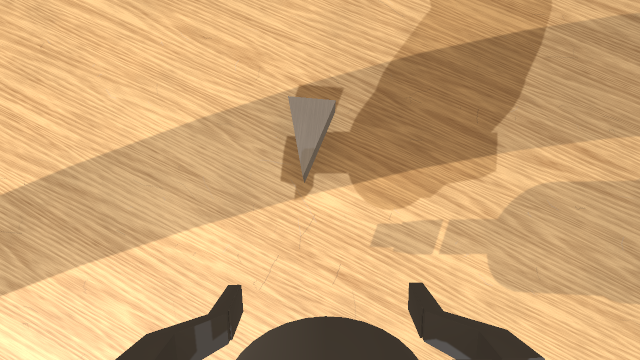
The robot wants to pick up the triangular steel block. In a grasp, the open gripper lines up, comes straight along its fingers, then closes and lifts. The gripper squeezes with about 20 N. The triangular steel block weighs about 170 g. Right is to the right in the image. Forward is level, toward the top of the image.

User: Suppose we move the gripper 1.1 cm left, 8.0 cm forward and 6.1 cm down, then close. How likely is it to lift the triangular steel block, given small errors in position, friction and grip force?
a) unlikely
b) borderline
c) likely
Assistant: b
